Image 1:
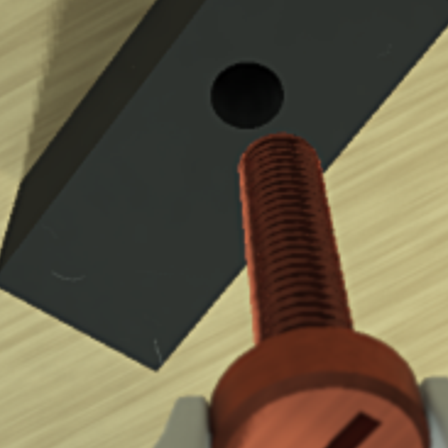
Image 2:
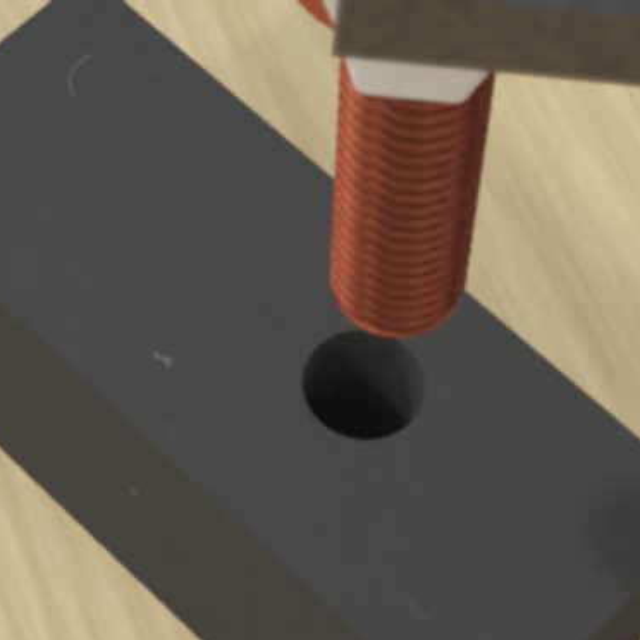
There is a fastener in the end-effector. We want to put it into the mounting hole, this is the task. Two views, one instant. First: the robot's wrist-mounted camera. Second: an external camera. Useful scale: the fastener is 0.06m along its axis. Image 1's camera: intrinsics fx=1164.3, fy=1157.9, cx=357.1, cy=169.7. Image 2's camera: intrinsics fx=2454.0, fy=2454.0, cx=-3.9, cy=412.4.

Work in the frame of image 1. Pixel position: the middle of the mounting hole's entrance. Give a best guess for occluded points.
(247, 95)
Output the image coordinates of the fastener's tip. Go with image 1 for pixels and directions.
(279, 166)
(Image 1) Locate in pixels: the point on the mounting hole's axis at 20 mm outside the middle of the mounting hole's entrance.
(252, 147)
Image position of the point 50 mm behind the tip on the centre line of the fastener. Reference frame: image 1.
(313, 397)
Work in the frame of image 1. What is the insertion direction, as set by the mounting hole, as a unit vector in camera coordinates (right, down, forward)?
[-0.13, -0.45, 0.89]
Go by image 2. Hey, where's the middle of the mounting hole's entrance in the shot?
(363, 384)
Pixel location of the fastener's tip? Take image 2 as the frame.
(397, 281)
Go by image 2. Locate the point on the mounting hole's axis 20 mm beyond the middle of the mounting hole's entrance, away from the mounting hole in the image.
(386, 288)
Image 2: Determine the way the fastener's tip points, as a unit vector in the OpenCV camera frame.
[0.10, 0.43, 0.90]
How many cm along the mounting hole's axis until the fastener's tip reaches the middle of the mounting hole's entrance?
2.79 cm
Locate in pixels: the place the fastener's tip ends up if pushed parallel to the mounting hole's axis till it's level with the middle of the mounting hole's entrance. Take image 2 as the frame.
(364, 416)
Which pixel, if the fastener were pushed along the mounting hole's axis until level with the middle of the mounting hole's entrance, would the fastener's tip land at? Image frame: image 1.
(268, 92)
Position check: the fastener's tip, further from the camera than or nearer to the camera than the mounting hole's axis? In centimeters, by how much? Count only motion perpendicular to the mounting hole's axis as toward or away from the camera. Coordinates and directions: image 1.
nearer, 0.01 cm
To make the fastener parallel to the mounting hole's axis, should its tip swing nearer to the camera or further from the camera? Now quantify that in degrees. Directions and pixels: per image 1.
further, 4.0°
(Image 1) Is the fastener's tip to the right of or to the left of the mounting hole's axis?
right
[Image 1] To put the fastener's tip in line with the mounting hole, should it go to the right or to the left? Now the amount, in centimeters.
left, 0.35 cm
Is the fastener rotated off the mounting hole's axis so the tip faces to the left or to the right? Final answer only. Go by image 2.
right
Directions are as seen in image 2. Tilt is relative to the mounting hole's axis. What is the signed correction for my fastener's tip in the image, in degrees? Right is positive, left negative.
-4.0°
